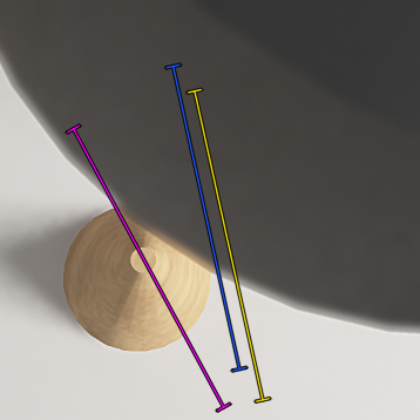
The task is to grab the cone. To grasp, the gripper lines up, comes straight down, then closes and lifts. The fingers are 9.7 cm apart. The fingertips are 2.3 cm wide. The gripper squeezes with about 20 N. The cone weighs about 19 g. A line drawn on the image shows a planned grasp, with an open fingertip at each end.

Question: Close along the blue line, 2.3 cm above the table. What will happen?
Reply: A finger catches its edge, and pushes it aside.
